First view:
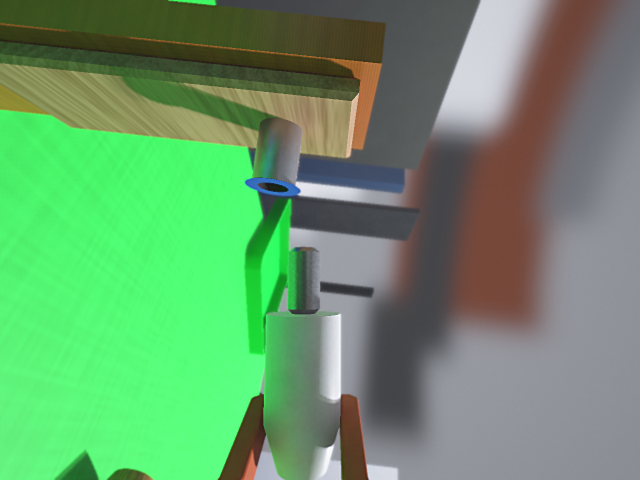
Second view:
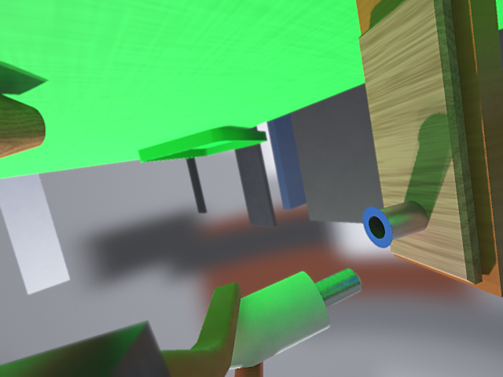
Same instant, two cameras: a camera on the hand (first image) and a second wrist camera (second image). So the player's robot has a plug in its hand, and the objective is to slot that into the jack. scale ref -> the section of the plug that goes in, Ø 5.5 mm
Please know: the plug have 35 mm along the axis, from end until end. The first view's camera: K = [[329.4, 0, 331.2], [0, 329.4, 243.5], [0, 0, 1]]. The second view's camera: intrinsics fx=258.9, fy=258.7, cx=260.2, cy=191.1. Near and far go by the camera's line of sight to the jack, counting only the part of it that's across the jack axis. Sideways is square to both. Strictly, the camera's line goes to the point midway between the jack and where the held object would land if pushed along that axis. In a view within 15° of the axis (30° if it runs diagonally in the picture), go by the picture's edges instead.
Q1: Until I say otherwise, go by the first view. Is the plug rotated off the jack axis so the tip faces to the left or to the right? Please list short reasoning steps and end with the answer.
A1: Tip at (304, 248)
30 mm back along its center line: (302, 434)
If it were straight, that would be at (280, 433)
The difference has a component of 21.5 px to the right
At about 6.27 px/mm, that's 21.5 / 6.27 = 3.4 mm
Its back end leans asin(3.4 / 30) = 7° that way, so its tip points to the left
=> Left

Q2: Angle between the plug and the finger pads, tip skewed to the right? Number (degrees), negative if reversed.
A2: 0

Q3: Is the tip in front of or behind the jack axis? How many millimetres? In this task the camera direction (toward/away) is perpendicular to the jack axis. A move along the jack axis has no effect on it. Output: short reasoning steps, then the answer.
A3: The first view: tip at (304, 248), jack at (273, 187)
The second view: tip at (356, 278), jack at (376, 227)
Let g be the gap along the axis, d the offset away from the first view's camera, and s the offset to the right in the first view
s ≈ 7.0 mm
In the first view it looks 9.2 mm out along the axis: 0.96 g + 0.27 d - 0.02 s = 9.2
In the second view it looks 9.5 mm across the axis (down is positive): -0.51 d + 0.86 s = 9.5
Solving: g = 11.6 mm, d = -6.8 mm
=> 6.8 mm in front
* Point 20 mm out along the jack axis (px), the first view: (258, 291)
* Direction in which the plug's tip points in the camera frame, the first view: [0.00, -0.99, 0.12]
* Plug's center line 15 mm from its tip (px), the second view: (297, 306)
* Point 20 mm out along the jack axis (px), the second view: (306, 248)
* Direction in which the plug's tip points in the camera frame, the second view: [0.92, -0.33, 0.22]
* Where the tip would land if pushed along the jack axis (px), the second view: (398, 263)
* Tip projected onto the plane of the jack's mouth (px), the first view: (312, 182)
